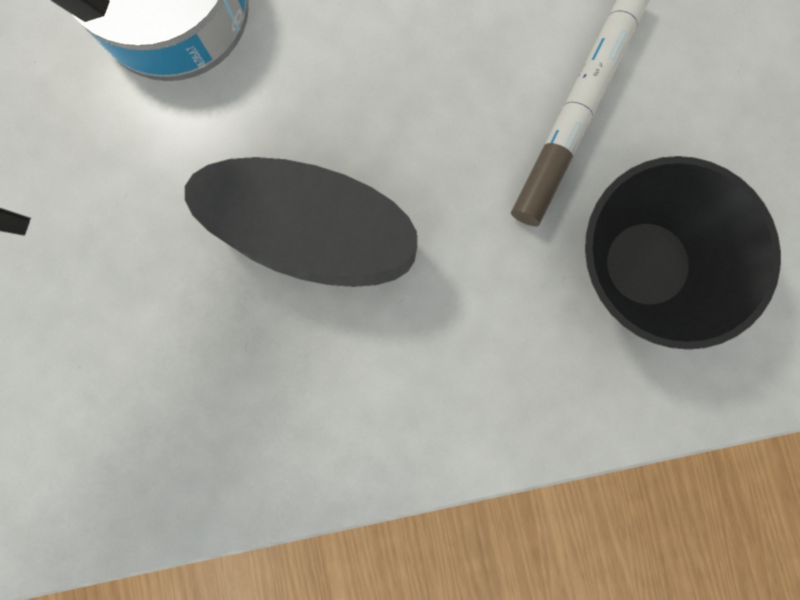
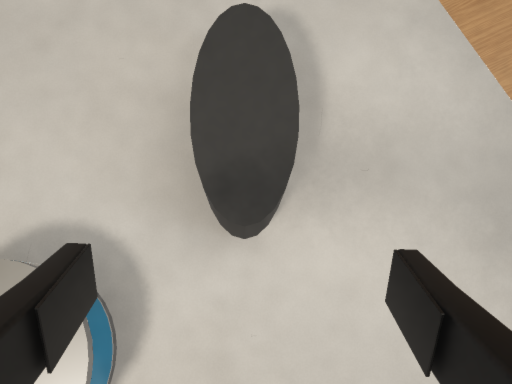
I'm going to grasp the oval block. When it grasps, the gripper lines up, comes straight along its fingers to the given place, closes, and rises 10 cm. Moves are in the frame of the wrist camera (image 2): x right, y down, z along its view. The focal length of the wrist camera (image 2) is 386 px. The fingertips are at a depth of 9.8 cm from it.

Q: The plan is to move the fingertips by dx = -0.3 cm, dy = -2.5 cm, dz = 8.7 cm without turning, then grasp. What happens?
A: It's held firmly, and lifts cleanly.

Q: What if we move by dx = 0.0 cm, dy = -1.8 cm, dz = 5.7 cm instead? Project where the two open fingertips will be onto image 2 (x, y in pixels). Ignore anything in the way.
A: [154, 195] and [340, 199]

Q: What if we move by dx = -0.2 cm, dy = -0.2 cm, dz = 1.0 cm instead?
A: [103, 256] and [371, 261]
